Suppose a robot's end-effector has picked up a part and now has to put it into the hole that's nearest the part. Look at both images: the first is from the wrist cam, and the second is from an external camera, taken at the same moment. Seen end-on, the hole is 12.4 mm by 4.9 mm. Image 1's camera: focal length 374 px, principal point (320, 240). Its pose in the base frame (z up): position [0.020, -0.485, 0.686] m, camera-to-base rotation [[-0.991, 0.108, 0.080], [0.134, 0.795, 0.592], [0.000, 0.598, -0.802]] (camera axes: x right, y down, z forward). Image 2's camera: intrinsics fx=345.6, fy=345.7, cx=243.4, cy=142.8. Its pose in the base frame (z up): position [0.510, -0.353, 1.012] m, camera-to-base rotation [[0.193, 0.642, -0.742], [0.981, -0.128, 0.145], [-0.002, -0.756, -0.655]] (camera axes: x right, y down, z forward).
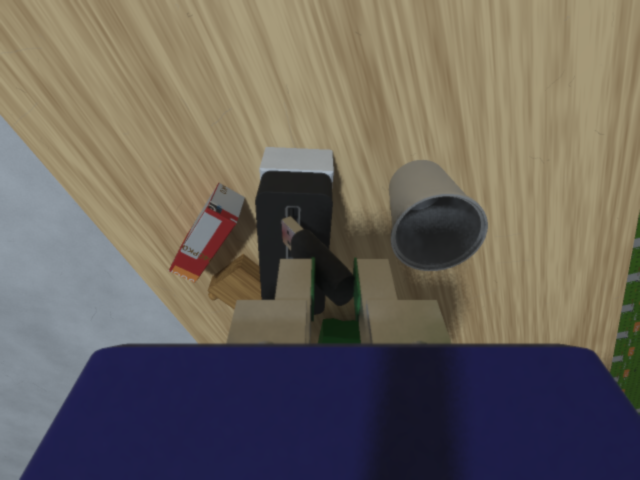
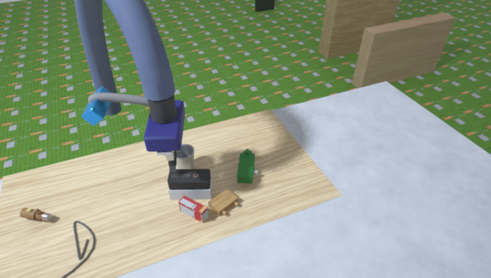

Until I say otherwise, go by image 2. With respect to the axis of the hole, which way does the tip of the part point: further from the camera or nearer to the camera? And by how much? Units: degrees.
32° nearer

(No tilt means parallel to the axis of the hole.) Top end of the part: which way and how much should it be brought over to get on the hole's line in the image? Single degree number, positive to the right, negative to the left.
-8°

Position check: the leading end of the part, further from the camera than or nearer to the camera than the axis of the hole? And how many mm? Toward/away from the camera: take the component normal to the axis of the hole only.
1.1 mm nearer

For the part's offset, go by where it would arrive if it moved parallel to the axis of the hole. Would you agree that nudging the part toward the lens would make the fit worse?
Yes
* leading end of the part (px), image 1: (286, 229)
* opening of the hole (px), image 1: (292, 219)
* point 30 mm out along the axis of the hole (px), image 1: (288, 261)
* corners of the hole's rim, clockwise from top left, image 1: (287, 207), (298, 207), (298, 230), (287, 229)
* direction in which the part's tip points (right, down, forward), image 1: [-0.54, -0.52, 0.66]
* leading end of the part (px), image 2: (172, 171)
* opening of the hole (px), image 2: (175, 175)
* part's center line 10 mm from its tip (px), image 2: (172, 166)
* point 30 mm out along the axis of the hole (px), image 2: (173, 164)
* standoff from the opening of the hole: 12.6 mm
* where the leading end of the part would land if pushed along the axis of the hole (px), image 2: (173, 176)
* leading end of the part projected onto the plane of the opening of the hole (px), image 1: (288, 213)
